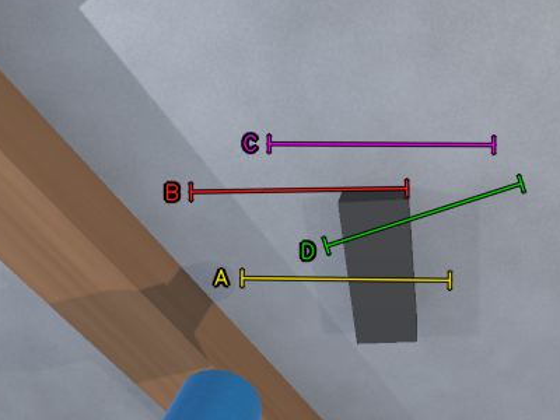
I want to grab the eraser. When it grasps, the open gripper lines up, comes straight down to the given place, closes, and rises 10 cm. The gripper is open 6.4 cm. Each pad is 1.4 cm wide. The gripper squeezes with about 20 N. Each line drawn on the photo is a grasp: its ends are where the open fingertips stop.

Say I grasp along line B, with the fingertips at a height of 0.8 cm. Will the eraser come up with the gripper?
No
